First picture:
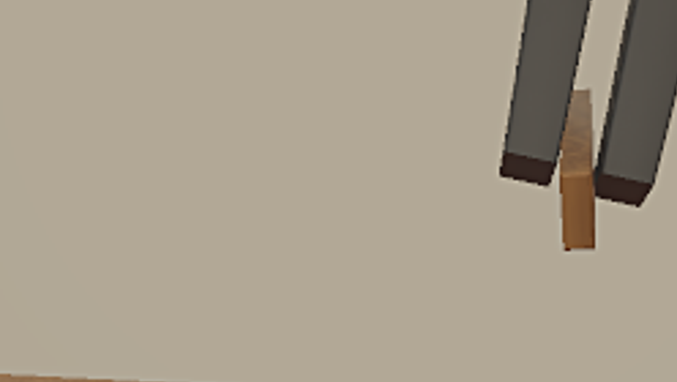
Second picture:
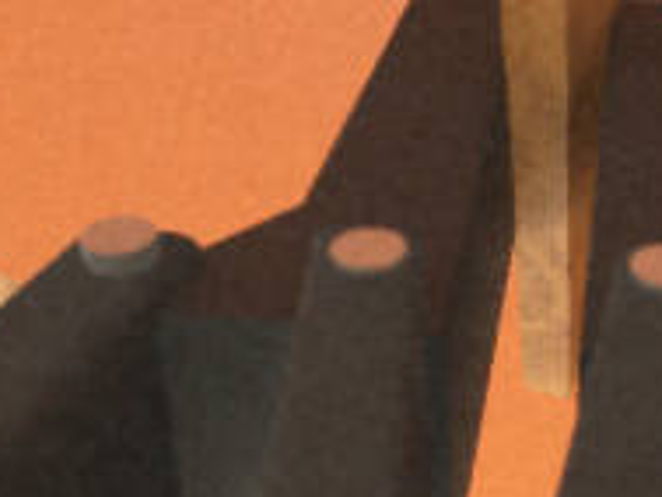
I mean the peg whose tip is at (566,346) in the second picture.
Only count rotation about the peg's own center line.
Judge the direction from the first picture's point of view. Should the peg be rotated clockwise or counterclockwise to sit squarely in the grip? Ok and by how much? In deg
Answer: 15 degrees clockwise
